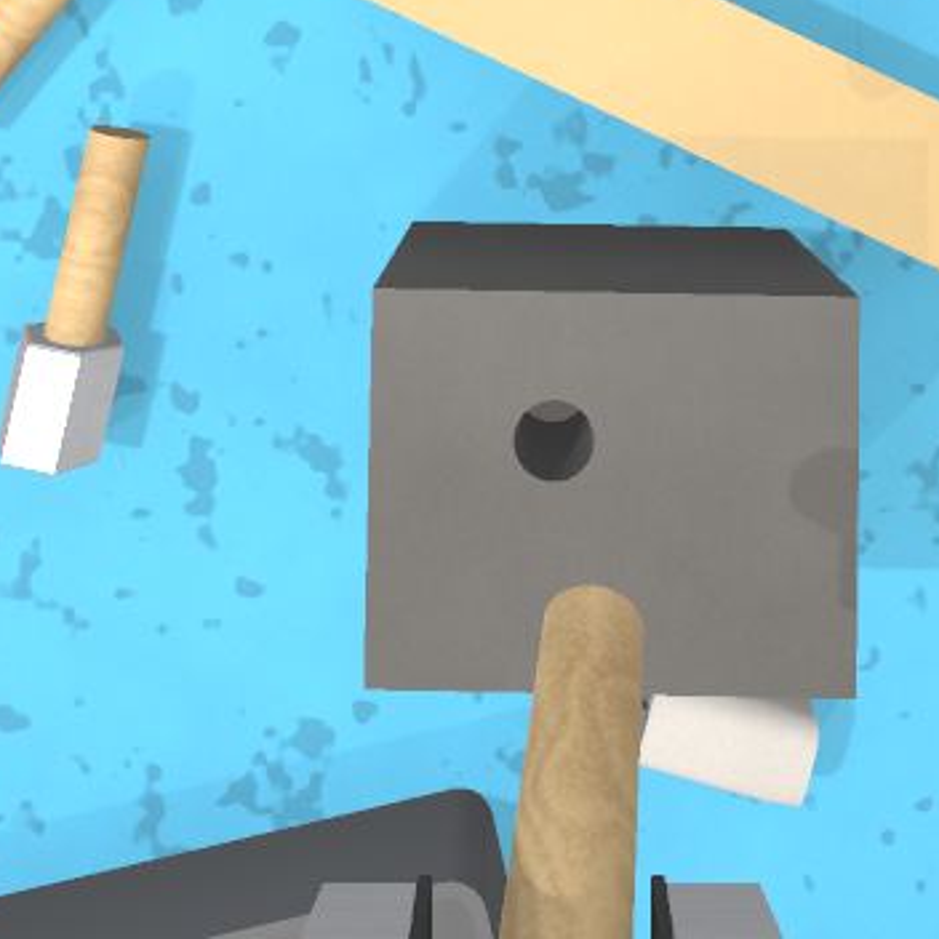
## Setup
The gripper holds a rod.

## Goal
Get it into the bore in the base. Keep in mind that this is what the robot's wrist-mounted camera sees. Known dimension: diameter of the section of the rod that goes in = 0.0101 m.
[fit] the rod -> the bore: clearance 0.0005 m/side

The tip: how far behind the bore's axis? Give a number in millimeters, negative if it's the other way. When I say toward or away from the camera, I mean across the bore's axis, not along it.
+2.4
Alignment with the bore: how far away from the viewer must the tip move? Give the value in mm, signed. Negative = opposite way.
-2.4
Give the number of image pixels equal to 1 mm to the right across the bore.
7.3
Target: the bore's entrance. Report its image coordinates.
(553, 440)
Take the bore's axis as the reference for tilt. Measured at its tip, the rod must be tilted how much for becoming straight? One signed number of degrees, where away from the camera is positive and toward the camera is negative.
+17°
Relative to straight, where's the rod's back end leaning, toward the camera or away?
It's leaning away from the camera.
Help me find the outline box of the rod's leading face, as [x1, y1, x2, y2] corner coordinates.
[544, 585, 643, 667]
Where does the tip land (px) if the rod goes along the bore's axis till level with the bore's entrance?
(580, 457)
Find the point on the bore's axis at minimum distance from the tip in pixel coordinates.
(557, 603)
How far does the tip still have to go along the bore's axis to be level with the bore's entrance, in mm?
41.2 mm
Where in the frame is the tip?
(593, 626)
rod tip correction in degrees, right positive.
-8
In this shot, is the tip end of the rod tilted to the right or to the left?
It's tilted to the right.
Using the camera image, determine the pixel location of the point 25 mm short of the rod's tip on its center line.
(570, 892)
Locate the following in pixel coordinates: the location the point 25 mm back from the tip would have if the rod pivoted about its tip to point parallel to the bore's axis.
(608, 808)
